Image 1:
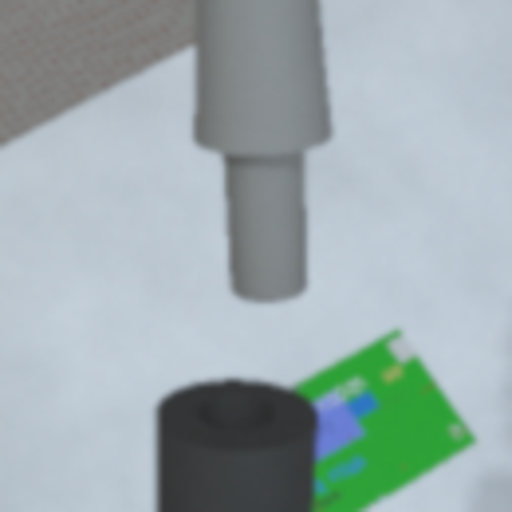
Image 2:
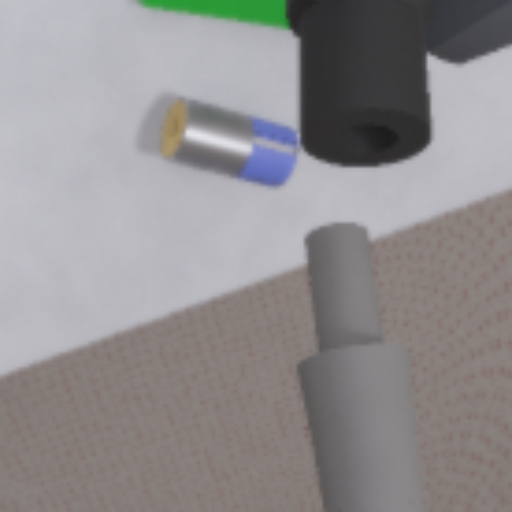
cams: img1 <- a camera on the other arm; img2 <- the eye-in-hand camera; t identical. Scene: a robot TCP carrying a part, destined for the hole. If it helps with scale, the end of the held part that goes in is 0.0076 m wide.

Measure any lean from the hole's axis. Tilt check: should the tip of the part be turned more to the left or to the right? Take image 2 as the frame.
right

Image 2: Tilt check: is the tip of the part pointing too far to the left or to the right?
left

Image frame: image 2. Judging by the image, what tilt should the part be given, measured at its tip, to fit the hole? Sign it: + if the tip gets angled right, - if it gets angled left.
5°

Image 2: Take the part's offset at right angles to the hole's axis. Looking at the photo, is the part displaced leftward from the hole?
Yes
